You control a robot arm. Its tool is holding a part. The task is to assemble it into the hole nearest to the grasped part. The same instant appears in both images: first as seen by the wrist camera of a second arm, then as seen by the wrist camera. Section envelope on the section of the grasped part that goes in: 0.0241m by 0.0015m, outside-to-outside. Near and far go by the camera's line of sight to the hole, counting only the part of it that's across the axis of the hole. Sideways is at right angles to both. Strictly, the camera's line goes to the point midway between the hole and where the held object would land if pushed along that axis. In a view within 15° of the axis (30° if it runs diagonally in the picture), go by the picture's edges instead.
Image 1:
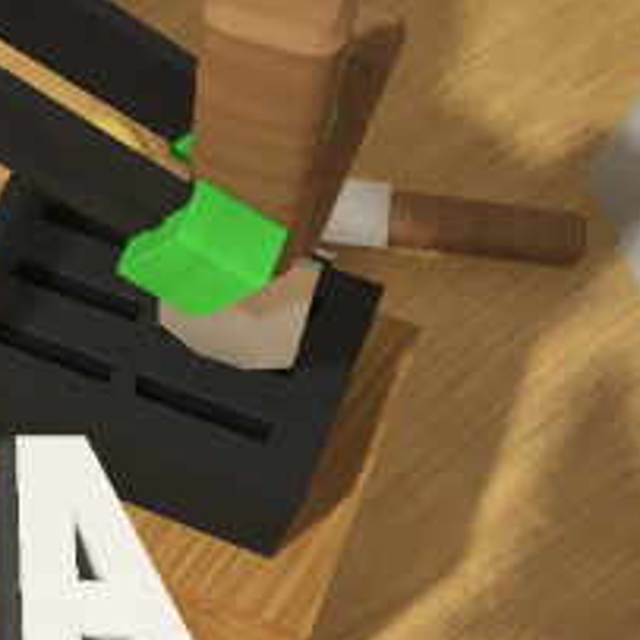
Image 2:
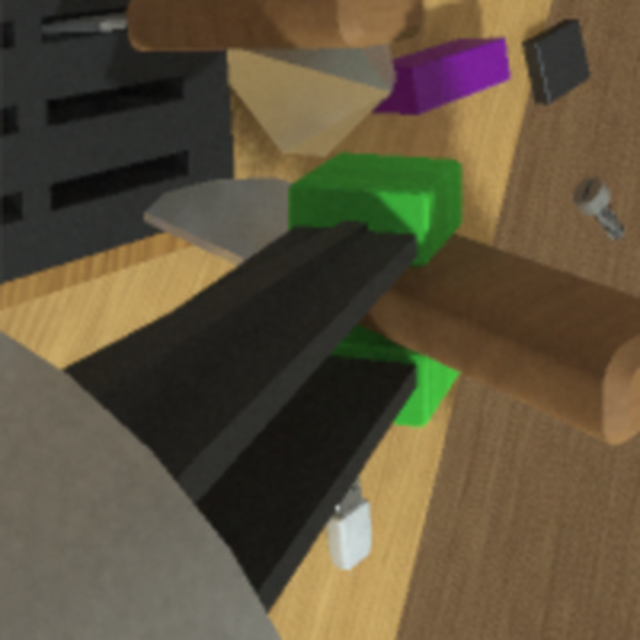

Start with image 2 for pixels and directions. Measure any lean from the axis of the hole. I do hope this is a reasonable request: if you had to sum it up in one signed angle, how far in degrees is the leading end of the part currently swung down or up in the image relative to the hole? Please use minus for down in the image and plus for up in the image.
+7.7°
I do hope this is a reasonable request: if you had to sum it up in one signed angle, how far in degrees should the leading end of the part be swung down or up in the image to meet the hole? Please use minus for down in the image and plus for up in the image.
-7.7°
